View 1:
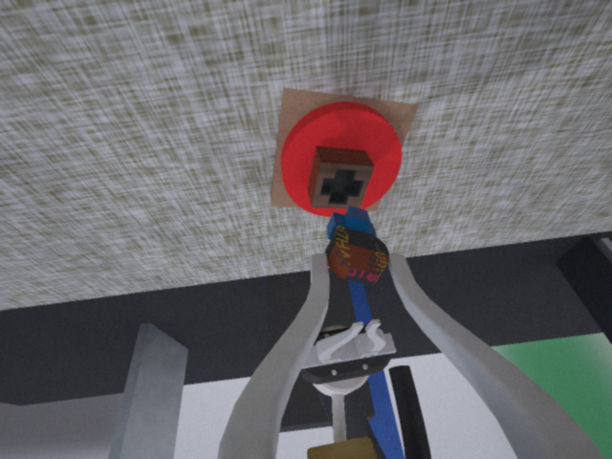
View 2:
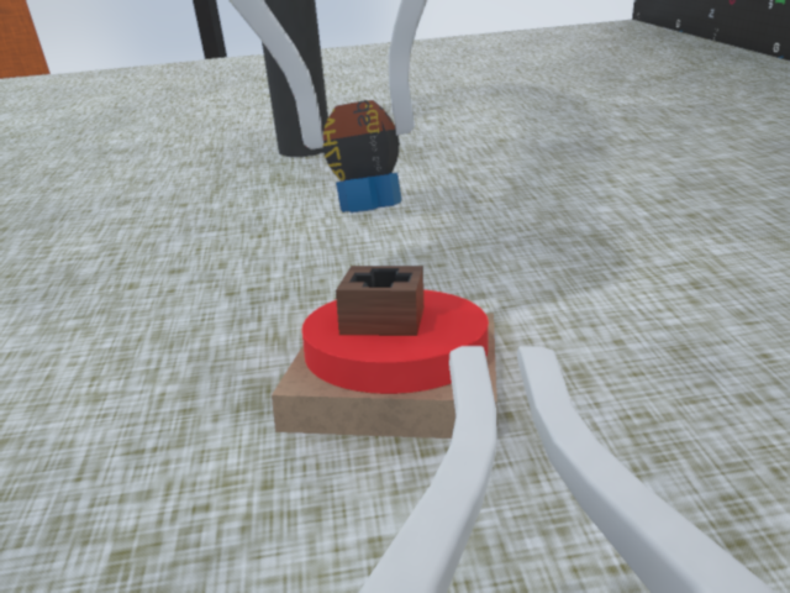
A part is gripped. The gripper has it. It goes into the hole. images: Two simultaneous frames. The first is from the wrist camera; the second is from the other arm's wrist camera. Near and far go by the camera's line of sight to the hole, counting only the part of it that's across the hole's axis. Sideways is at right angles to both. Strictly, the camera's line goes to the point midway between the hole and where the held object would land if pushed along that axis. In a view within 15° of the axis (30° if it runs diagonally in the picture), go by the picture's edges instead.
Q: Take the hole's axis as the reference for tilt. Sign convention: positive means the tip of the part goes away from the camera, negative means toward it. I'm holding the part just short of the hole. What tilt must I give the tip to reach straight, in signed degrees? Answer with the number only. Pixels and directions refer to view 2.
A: 7
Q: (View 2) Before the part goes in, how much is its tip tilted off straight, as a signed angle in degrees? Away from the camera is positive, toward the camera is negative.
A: -7°
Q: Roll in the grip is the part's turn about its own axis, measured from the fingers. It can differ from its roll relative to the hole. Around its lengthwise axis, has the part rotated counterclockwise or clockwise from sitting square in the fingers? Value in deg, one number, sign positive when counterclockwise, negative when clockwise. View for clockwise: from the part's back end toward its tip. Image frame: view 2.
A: -18
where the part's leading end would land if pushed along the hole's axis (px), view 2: [375, 279]
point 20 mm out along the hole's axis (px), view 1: [349, 209]
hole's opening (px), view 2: [381, 277]
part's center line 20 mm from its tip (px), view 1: [355, 248]
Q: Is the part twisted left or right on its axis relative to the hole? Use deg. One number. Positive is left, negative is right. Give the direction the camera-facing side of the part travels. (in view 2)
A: 10
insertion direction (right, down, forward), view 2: [0.04, 0.94, 0.35]
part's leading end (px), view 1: [349, 224]
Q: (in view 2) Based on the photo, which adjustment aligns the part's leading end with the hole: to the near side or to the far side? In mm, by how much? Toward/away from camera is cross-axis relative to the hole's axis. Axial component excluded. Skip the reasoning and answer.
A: 2 mm to the far side
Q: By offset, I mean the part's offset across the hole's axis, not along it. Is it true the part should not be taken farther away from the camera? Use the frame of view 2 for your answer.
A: No
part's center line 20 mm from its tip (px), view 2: [362, 153]
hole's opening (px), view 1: [341, 187]
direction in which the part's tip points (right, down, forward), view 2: [0.15, 0.96, 0.24]
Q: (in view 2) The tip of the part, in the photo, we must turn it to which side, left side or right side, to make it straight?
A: left
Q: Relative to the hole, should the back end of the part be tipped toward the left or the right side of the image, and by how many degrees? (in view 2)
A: Toward the right side, 6 degrees
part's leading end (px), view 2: [371, 207]
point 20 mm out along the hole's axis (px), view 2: [378, 228]
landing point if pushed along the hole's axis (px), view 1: [337, 191]
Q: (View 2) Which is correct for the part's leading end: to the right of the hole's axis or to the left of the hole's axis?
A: left
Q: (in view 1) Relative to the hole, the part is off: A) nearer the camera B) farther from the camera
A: B
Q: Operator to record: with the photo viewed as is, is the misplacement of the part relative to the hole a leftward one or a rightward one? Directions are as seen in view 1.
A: Leftward
